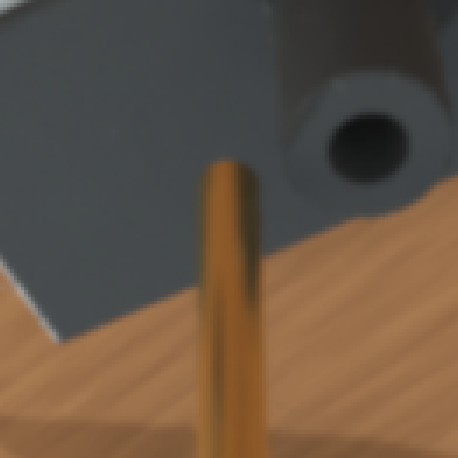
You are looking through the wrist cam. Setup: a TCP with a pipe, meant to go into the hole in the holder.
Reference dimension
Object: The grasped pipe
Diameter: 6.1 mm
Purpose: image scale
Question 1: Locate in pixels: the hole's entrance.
(368, 149)

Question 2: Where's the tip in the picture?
(229, 187)

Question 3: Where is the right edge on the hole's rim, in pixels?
(409, 144)

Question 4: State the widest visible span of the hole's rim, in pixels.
82 px

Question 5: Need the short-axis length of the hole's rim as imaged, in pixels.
68 px

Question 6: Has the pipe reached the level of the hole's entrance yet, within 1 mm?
yes

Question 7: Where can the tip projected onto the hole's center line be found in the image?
(369, 151)

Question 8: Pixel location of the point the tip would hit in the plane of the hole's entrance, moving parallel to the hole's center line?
(229, 185)

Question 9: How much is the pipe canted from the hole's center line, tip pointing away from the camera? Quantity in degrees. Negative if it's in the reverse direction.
1

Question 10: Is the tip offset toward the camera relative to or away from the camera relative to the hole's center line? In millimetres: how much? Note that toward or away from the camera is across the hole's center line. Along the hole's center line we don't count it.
away, 1.9 mm

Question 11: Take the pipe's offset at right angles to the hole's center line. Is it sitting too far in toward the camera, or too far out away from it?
Too far out away from it

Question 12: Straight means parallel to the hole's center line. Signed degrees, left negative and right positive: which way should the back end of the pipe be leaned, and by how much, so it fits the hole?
+2°

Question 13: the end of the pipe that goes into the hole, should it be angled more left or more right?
left

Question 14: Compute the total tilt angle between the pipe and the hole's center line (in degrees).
3°
